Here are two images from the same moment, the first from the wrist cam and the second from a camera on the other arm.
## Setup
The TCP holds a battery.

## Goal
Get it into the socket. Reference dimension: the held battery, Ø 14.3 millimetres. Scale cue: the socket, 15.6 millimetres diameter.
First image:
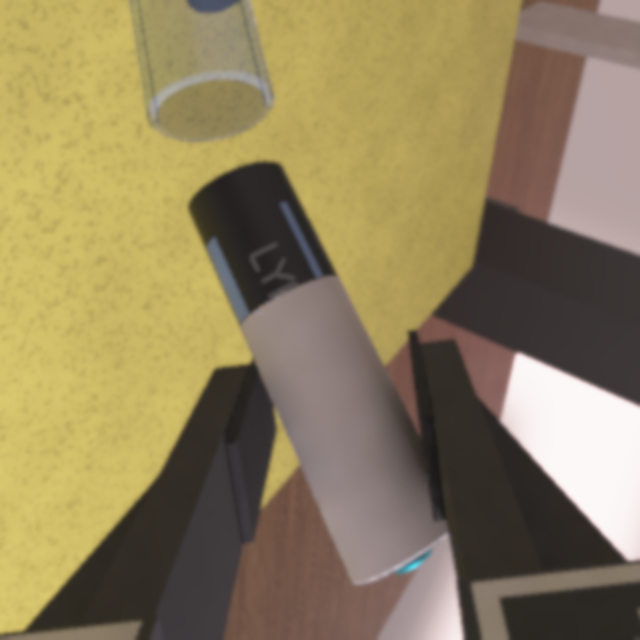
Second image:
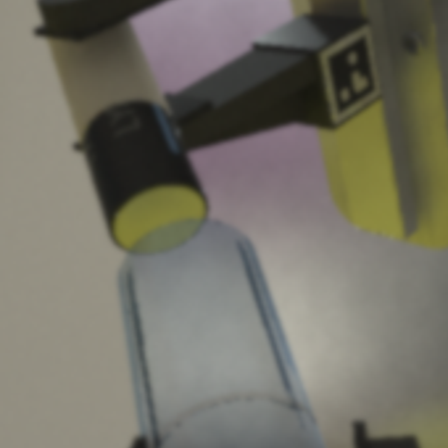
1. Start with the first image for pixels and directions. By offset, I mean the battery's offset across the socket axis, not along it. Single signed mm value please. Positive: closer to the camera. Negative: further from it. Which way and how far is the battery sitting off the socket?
-2
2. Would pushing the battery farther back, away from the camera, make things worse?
Yes
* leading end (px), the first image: (235, 187)
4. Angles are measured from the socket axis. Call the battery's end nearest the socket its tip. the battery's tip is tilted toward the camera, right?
yes
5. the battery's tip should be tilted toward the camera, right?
no
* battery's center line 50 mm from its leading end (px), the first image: (409, 551)
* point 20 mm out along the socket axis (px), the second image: (167, 187)
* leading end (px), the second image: (160, 220)
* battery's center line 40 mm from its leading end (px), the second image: (96, 52)
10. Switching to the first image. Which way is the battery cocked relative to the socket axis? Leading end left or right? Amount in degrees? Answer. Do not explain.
left, 12°
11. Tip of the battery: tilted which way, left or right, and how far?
12° to the left
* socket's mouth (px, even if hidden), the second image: (189, 274)
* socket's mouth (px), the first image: (212, 110)
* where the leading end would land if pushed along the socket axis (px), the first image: (220, 116)
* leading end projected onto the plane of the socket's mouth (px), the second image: (172, 274)
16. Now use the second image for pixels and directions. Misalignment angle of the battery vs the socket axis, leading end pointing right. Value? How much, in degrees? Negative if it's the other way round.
6
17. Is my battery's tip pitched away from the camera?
Yes.
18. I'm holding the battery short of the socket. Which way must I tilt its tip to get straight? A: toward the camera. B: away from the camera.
A
